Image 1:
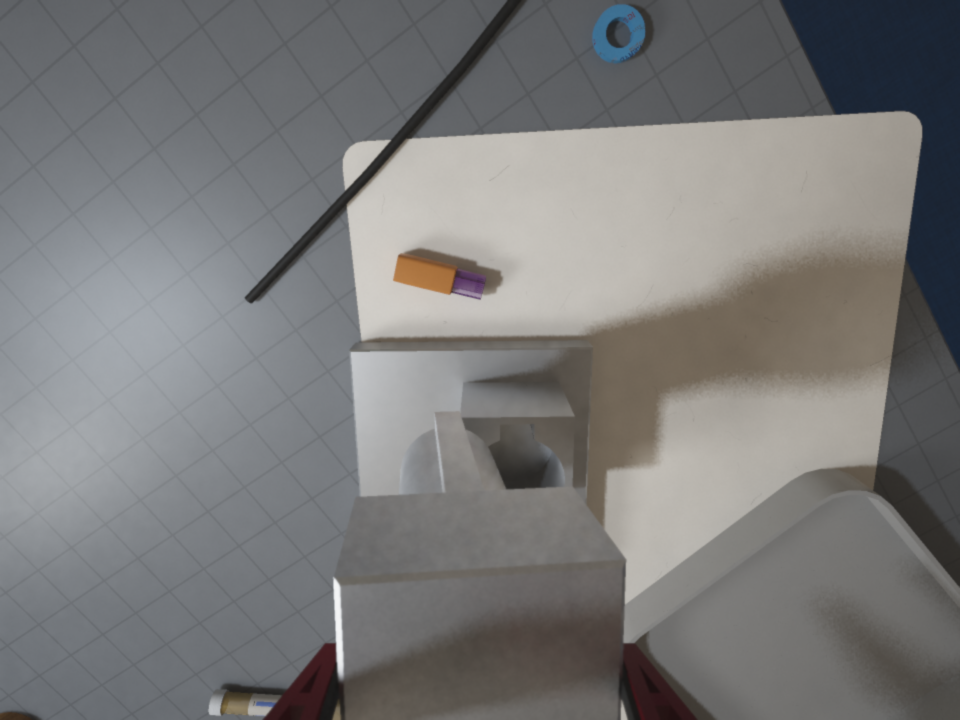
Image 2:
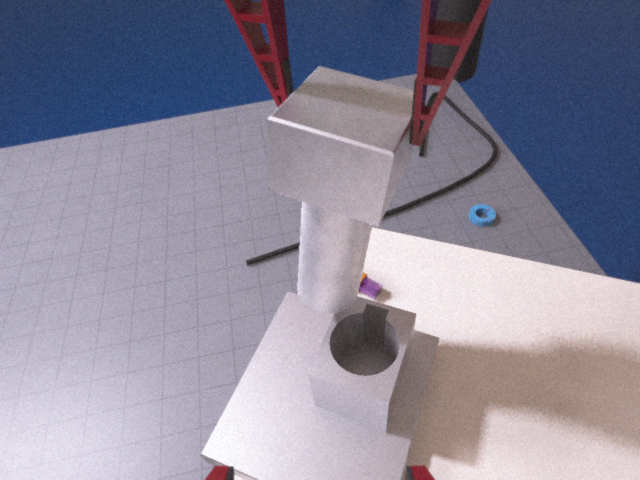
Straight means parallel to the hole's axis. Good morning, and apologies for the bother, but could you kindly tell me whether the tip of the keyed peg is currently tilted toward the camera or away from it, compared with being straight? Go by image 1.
Away
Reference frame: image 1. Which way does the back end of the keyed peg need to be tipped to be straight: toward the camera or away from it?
The back end needs to be tipped away from the camera.
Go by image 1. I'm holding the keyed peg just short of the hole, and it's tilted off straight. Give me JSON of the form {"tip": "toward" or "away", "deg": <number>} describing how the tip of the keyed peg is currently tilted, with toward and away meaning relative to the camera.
{"tip": "away", "deg": 6}
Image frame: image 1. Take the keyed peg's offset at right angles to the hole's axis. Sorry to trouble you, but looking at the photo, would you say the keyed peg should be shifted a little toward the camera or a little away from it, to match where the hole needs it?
away
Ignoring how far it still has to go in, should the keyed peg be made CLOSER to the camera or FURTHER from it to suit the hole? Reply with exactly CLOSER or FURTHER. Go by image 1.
FURTHER
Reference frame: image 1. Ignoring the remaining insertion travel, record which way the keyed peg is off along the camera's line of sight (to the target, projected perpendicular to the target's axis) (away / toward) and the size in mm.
Toward, 16 mm
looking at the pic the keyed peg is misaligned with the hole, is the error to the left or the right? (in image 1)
to the left
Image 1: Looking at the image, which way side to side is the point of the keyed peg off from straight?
Left
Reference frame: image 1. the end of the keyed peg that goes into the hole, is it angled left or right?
left
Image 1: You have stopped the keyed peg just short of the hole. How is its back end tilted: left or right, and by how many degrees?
Right, 6°
